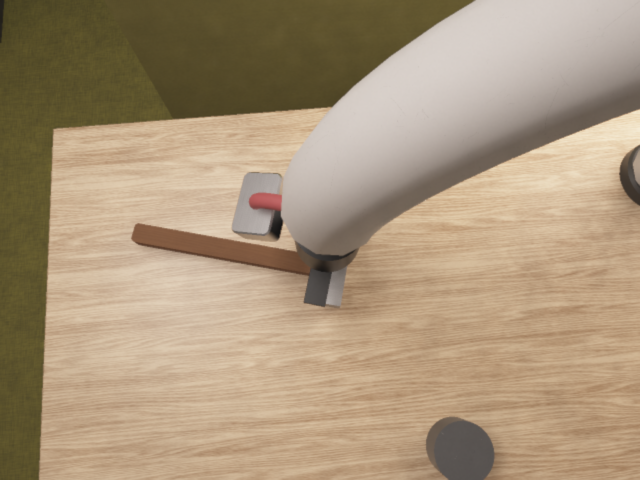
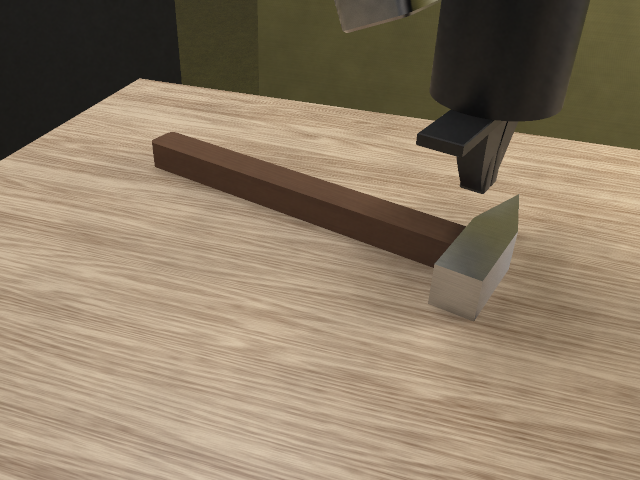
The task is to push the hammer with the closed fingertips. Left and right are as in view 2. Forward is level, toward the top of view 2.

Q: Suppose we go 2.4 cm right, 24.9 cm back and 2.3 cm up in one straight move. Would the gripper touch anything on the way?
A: No
